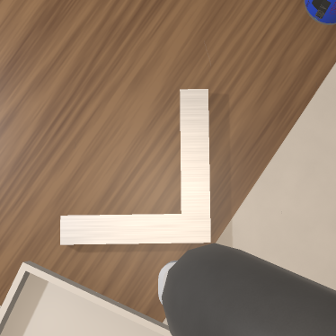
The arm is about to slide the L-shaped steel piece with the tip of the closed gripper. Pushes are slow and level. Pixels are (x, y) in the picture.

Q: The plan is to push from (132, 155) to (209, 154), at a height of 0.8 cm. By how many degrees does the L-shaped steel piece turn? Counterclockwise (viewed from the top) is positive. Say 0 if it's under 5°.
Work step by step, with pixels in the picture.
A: In the picture, it goes mostly right.
The center of mass is at (163, 193).
The push's line passes above the center of mass.
Pushing right, above the center of mass, turns it clockwise.
Answer: -18
